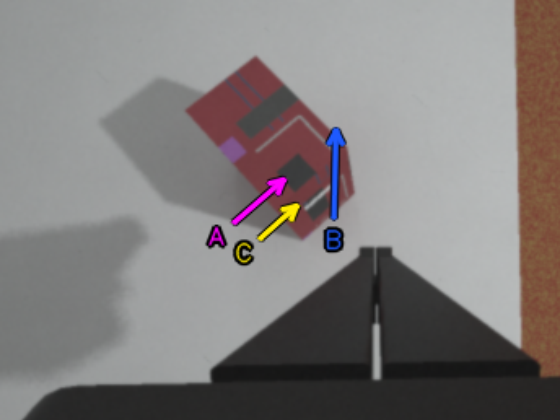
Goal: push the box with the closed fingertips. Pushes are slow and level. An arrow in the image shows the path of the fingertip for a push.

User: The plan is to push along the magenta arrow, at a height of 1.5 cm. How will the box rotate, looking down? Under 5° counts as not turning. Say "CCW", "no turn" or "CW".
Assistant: no turn
